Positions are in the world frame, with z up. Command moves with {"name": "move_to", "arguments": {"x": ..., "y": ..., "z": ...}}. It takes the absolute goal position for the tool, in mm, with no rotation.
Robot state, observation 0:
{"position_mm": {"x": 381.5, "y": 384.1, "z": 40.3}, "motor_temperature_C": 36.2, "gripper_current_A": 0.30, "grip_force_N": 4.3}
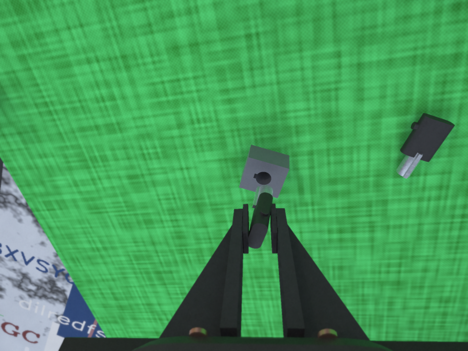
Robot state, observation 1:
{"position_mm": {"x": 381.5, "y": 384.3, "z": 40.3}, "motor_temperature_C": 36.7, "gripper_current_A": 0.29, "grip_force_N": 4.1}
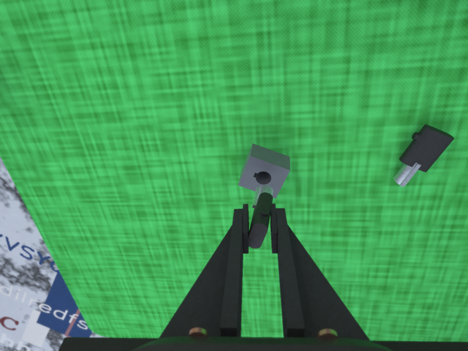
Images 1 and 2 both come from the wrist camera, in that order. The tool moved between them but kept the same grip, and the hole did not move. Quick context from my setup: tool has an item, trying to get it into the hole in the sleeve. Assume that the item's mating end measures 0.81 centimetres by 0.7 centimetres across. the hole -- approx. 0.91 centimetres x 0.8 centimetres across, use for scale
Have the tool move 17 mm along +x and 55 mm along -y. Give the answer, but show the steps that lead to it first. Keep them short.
Now at {"x": 381.5, "y": 384.3, "z": 40.3}
Move by {"x": 17.0, "y": -55.0, "z": 0.0}
x: 381.5 + 17.0 = 398.5
y: 384.3 - 55.0 = 329.3
z: 40.3 + 0.0 = 40.3
So: {"name": "move_to", "arguments": {"x": 398.5, "y": 329.3, "z": 40.3}}
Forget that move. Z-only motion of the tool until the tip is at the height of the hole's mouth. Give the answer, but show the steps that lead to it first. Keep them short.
Now at {"x": 381.5, "y": 384.3, "z": 40.3}
Move by {"x": 0.0, "y": 0.0, "z": -10.6}
x: 381.5 + 0.0 = 381.5
y: 384.3 + 0.0 = 384.3
z: 40.3 - 10.6 = 29.7
So: {"name": "move_to", "arguments": {"x": 381.5, "y": 384.3, "z": 29.7}}
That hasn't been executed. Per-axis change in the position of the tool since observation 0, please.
{"x": 0.0, "y": 0.2, "z": 0.0}
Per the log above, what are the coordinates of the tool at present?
{"x": 381.5, "y": 384.3, "z": 40.3}
